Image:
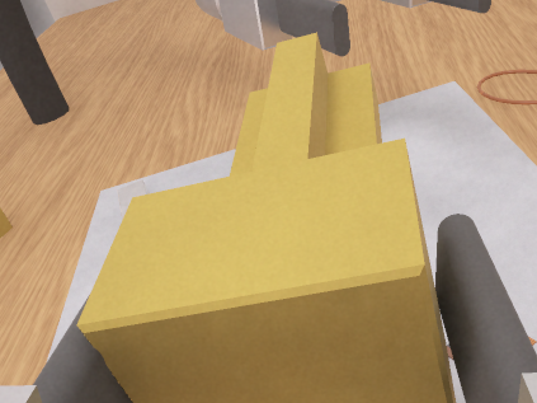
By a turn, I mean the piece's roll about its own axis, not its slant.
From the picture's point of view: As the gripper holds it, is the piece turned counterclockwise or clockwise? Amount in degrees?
counterclockwise, 12°

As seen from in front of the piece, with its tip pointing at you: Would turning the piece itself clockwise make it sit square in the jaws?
no

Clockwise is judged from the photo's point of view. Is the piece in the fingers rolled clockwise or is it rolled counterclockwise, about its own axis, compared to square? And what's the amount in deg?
counterclockwise, 12°
